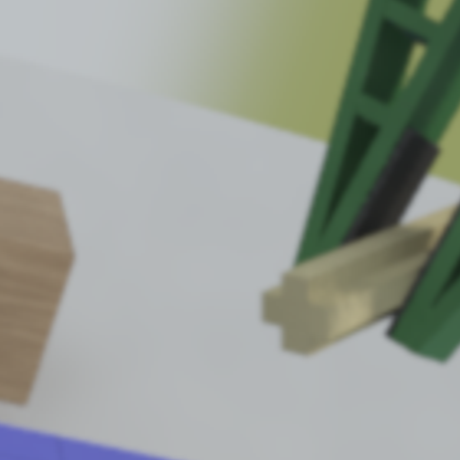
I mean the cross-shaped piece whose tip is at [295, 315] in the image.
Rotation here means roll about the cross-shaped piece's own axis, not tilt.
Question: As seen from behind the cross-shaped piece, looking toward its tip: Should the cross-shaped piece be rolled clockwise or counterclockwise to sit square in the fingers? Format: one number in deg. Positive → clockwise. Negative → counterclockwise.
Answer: -18
